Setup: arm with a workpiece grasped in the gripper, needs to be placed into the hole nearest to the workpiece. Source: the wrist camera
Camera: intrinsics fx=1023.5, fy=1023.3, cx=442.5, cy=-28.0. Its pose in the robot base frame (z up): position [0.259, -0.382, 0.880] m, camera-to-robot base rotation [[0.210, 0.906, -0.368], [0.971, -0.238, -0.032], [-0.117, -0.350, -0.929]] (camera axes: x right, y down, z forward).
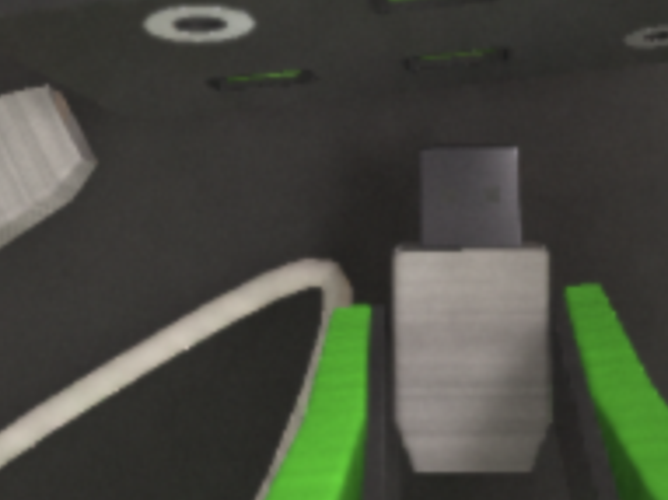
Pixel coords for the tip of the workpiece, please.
(469, 146)
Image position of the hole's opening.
(457, 58)
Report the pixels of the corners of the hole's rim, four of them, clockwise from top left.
(404, 58), (506, 47), (508, 58), (410, 69)
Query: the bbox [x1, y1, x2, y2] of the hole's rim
[404, 47, 508, 69]
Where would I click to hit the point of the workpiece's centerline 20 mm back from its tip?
(471, 314)
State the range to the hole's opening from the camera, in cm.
13.0 cm
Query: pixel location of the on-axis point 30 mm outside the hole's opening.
(479, 307)
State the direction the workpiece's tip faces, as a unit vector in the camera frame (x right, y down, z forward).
[-0.01, -0.99, 0.13]
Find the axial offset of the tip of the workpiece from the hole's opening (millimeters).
11.0
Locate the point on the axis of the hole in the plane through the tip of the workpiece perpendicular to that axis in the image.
(464, 145)
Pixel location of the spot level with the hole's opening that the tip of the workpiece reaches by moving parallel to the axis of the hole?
(461, 60)
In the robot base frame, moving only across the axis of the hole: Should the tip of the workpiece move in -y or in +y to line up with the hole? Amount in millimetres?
0.4 mm -y
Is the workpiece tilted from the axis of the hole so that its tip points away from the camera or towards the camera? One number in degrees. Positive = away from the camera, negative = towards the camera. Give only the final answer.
-14
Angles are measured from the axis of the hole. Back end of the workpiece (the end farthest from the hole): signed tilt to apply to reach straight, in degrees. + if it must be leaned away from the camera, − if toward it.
-14°
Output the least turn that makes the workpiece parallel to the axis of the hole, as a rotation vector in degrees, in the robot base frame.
[-2, -13, 6]
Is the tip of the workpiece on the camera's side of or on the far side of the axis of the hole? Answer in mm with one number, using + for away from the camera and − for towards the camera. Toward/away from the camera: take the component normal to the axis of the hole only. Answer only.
0.8
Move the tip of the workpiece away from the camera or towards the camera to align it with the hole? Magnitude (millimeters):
0.8 mm towards
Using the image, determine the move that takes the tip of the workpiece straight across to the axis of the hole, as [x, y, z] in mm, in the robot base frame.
[-0.1, -0.4, 0.8]
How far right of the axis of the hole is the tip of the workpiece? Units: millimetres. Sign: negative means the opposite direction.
0.5
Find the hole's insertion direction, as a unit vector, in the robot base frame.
[-0.99, 0.13, 0.00]
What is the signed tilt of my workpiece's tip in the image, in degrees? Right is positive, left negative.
5°
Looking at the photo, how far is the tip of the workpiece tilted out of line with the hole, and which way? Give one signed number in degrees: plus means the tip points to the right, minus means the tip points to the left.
5°
